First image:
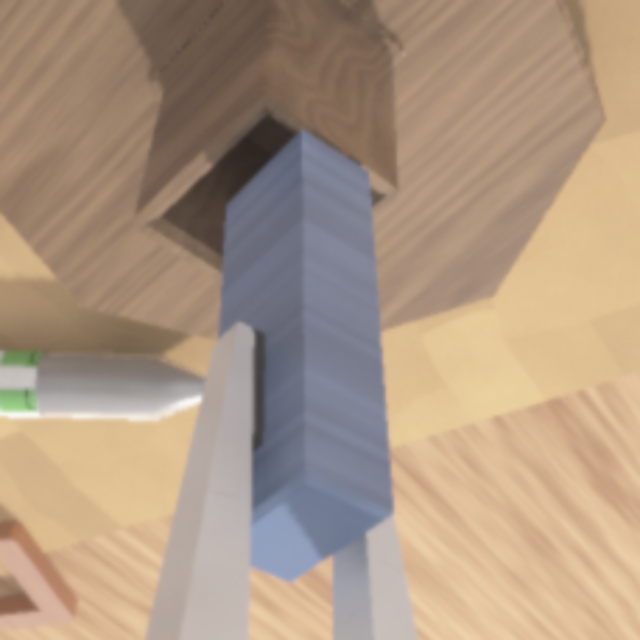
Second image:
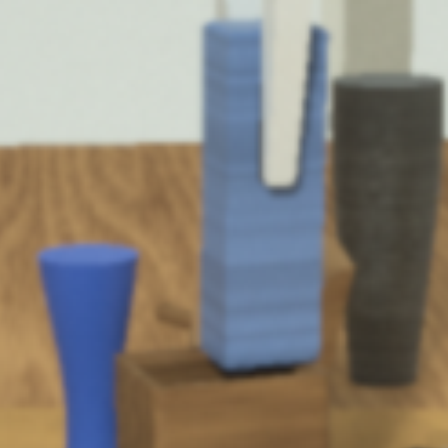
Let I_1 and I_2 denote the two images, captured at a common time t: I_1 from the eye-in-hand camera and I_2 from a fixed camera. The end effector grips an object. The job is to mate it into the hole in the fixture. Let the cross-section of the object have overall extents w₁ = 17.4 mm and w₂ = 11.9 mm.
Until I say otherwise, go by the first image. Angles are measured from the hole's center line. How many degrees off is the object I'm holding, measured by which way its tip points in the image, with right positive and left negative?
-3°
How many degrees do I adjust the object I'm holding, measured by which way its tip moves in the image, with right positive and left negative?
3°
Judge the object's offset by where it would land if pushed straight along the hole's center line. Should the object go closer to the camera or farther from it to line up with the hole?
Farther
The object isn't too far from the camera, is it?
No, it isn't.
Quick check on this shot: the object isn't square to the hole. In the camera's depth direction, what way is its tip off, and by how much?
Toward the camera, 2°
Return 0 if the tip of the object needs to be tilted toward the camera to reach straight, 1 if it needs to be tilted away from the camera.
1
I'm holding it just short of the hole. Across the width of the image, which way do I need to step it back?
To the left.
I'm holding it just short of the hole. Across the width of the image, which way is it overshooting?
To the right.
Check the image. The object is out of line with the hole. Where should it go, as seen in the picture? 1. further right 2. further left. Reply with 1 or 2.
2
